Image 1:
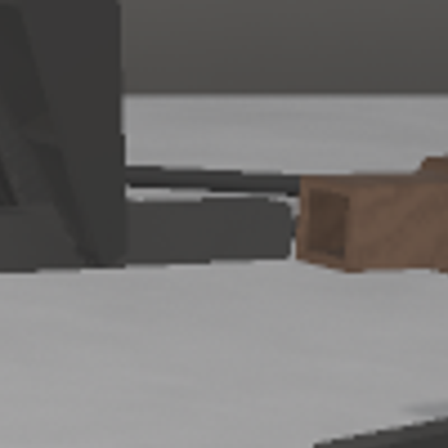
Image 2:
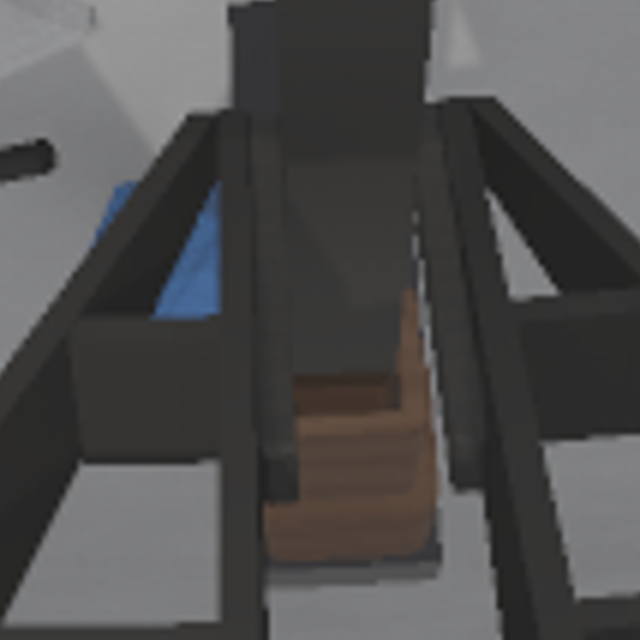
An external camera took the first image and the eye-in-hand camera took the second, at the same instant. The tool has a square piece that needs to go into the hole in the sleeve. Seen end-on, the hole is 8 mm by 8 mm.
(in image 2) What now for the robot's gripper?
It's lined up and straight, so guide it straight in.
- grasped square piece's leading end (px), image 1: (276, 227)
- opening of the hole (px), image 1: (325, 223)
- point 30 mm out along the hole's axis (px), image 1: (144, 231)
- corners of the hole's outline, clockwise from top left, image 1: (307, 189), (347, 197), (343, 258), (303, 249)
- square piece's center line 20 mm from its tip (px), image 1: (155, 232)
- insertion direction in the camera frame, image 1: [0.79, 0.02, 0.61]
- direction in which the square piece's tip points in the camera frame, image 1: [0.79, 0.02, 0.61]
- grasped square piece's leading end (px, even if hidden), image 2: (341, 327)
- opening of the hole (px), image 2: (343, 361)
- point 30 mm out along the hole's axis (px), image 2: (347, 227)
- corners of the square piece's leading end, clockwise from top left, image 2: (295, 289), (382, 284), (388, 365), (300, 370)
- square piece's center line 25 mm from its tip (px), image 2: (344, 207)
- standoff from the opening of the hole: 8.5 mm
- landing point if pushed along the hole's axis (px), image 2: (341, 360)
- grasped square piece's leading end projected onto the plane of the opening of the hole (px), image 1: (326, 224)
